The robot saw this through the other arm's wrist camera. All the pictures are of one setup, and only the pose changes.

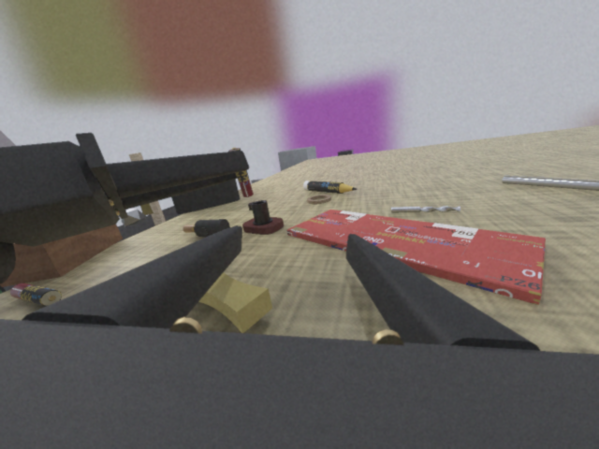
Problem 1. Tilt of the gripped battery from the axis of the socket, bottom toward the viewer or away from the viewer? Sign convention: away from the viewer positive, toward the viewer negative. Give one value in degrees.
11
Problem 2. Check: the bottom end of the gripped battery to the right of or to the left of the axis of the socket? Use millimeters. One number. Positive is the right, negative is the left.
-8.4
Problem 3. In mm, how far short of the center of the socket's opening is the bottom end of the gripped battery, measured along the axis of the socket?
9.4 mm

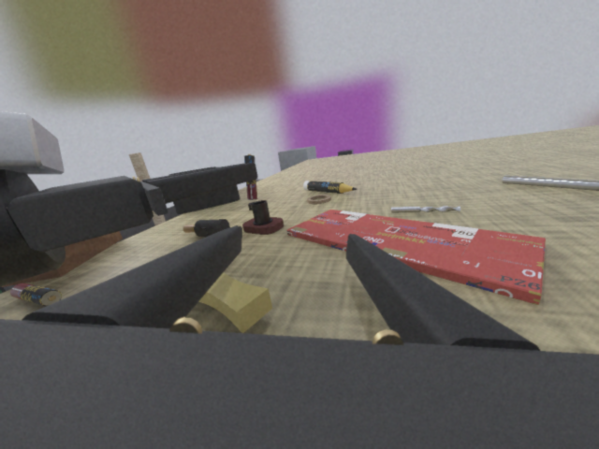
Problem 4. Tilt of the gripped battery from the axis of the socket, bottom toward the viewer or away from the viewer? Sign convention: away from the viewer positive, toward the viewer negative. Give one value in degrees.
-7
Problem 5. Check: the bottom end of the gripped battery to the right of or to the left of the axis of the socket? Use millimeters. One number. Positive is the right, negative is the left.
-5.6
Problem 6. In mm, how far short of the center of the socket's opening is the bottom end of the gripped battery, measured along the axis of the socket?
1.5 mm

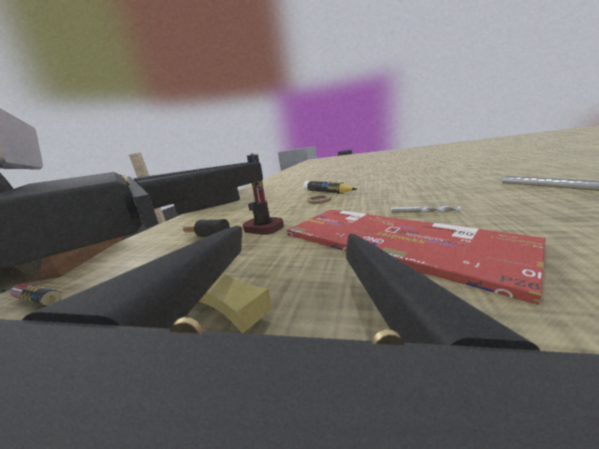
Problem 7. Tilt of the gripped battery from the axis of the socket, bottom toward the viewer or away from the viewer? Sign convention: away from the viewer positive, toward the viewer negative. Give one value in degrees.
2
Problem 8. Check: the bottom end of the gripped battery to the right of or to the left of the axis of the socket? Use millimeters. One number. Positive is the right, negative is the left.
1.5
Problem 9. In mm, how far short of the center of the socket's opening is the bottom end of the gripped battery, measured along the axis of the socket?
2.0 mm

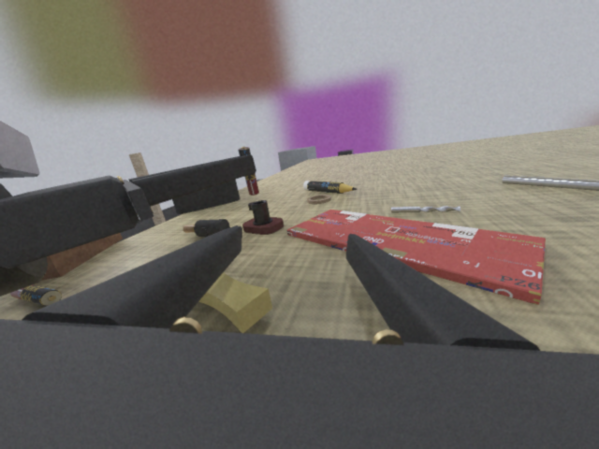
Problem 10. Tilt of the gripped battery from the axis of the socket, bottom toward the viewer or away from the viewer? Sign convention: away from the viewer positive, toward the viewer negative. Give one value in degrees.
11
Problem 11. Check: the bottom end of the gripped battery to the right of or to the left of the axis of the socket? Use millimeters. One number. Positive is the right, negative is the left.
-2.6
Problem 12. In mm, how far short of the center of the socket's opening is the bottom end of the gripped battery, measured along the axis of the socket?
9.0 mm

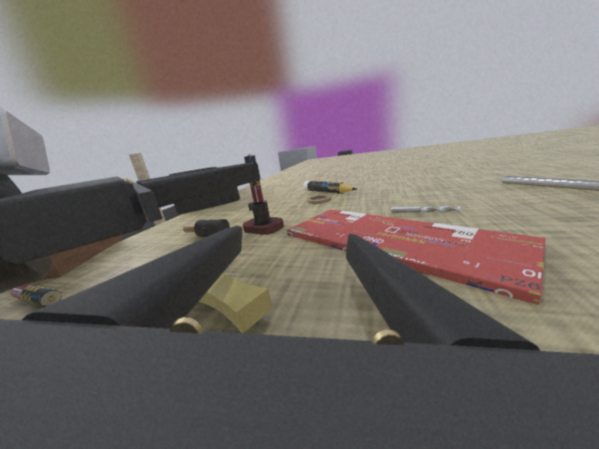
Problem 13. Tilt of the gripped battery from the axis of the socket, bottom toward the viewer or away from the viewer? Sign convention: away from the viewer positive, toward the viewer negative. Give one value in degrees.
0
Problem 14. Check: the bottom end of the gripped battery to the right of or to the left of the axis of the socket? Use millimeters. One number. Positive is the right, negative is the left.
0.0
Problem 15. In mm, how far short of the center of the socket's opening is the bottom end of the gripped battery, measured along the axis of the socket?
1.3 mm

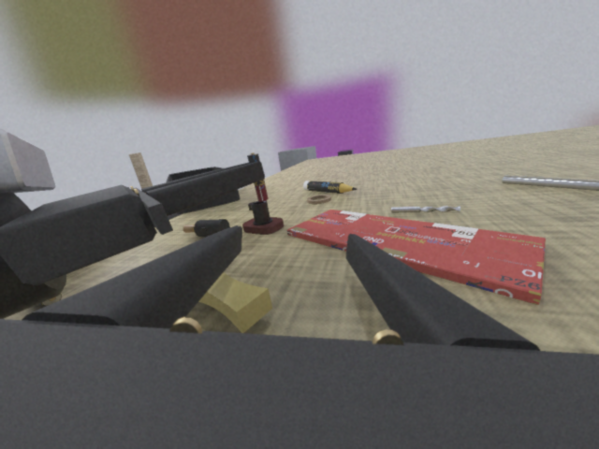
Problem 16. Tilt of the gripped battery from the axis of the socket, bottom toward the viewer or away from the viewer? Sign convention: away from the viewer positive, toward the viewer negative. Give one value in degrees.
4
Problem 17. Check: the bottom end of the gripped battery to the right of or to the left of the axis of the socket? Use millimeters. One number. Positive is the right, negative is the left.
4.7
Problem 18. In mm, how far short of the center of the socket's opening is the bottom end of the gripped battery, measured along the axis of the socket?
2.1 mm

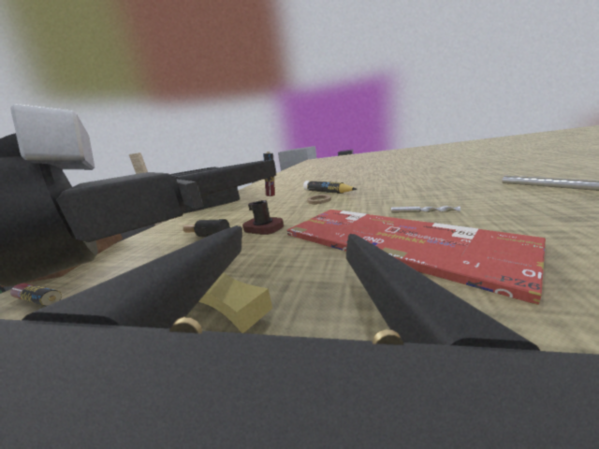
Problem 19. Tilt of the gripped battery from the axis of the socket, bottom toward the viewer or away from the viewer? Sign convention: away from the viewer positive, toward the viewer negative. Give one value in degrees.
2
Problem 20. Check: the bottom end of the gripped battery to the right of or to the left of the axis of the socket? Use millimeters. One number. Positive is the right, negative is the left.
12.9
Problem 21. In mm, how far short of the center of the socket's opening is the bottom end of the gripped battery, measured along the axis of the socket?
1.0 mm

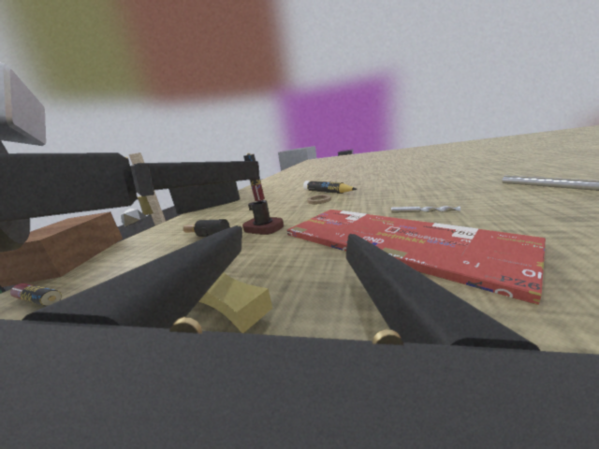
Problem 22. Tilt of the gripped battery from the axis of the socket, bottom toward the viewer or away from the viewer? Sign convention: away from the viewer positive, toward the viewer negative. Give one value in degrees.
0
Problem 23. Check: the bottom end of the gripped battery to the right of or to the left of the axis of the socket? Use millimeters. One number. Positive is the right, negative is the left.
1.5
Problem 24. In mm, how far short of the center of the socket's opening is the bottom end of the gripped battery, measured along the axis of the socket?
2.3 mm
